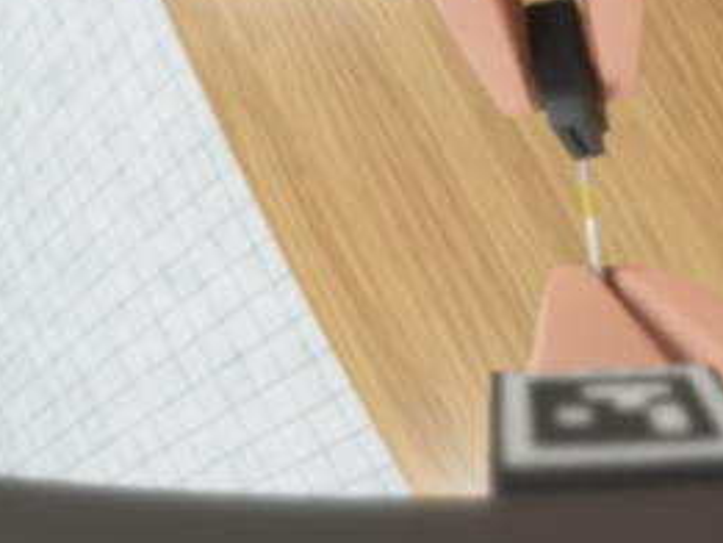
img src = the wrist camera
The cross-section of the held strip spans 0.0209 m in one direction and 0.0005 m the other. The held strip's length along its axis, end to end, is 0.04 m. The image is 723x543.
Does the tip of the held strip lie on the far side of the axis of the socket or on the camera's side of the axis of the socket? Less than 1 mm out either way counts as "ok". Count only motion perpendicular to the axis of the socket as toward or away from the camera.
camera's side
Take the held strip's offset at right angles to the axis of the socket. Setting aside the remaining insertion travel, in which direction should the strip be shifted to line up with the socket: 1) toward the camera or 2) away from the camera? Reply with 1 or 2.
2
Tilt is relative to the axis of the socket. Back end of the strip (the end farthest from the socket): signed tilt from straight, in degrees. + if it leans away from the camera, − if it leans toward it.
11°
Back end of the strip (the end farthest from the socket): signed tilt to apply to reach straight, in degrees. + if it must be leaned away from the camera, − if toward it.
-11°
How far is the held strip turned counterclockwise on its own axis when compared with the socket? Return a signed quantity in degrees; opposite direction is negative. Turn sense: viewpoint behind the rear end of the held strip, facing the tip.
-11
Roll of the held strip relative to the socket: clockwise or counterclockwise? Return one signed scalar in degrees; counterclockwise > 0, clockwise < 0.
-11
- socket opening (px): (579, 142)
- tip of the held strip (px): (583, 163)
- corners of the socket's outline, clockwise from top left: (566, 128), (572, 127), (591, 155), (585, 156)
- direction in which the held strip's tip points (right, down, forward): [-0.12, -0.99, -0.02]
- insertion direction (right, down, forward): [-0.11, -0.98, 0.17]
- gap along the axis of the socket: 5.7 mm
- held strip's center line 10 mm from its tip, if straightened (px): (590, 217)
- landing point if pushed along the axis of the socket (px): (578, 132)
